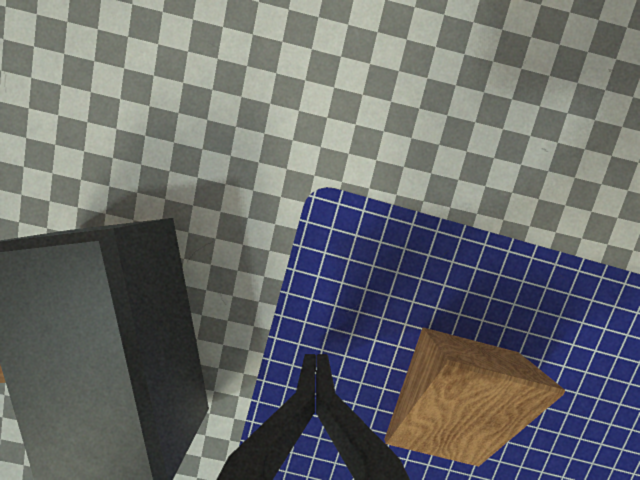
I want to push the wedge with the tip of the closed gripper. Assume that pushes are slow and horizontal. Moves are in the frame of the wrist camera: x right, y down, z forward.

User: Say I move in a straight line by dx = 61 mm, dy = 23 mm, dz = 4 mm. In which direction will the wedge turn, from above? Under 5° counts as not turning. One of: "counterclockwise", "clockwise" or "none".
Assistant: counterclockwise
